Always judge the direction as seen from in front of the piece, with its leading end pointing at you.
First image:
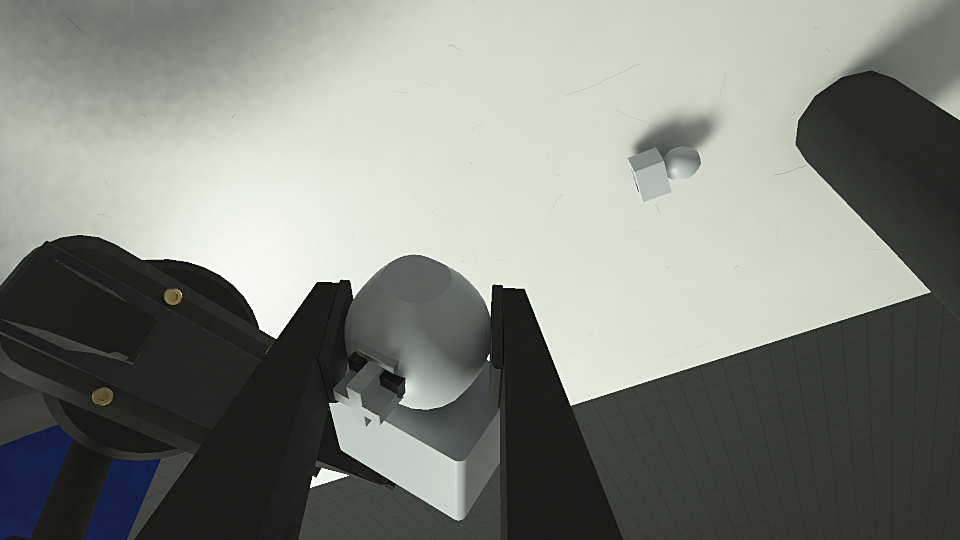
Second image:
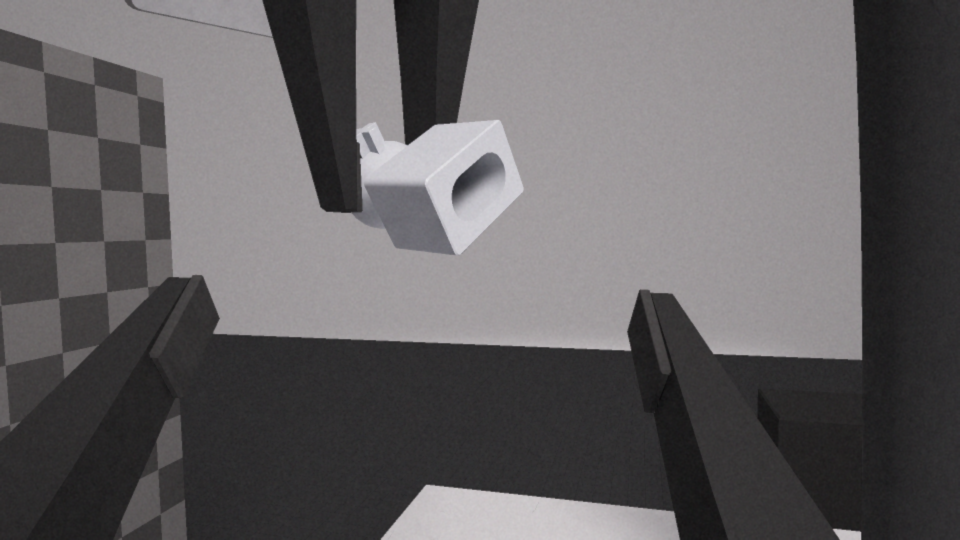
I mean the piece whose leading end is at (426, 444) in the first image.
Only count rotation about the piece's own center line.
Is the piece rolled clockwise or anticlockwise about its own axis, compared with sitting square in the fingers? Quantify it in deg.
Anticlockwise, 30°
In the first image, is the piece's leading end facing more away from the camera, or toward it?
Away
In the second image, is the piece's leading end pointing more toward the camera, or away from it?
Toward
